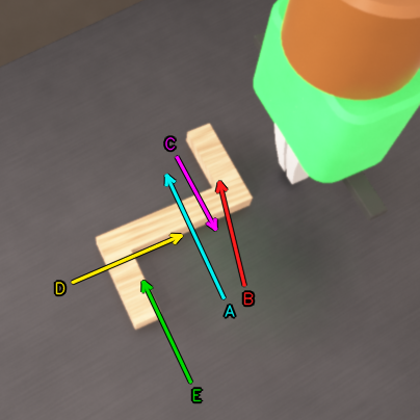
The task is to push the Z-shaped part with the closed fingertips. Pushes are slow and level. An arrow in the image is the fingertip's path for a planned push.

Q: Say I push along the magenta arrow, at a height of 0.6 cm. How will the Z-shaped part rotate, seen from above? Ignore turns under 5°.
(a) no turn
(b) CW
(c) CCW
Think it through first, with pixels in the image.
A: The push goes from (177, 157) to (215, 228).
In the image, it goes mostly down.
The center of mass is at (174, 220).
The push's line passes right of the center of mass.
Pushing down, right of the center of mass, turns it clockwise.
Answer: b
